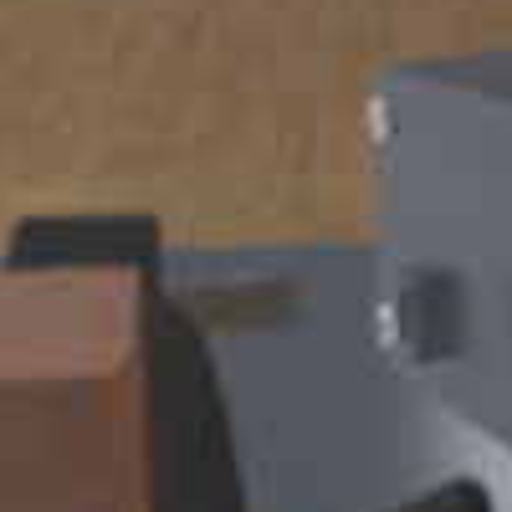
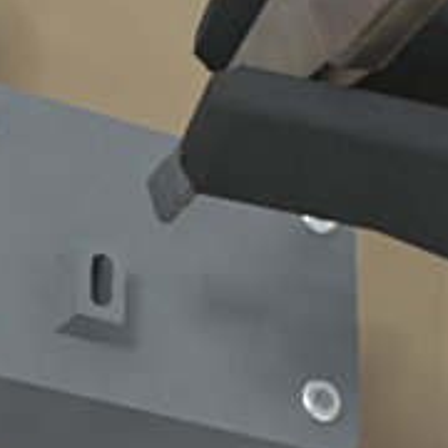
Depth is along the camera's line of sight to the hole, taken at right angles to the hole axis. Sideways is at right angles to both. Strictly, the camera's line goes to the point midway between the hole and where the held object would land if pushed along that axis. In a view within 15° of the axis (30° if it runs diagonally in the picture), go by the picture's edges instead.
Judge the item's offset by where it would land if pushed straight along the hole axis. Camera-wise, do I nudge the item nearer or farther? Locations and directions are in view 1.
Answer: farther

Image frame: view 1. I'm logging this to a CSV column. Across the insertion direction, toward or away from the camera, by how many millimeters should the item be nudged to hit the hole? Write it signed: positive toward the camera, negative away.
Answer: -1

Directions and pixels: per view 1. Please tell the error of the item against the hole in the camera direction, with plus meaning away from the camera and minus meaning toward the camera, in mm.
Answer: -1 mm

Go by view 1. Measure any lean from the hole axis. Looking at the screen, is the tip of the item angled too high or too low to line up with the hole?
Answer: Too low

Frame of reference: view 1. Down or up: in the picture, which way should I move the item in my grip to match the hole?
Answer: down

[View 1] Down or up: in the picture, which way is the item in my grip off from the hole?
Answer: up
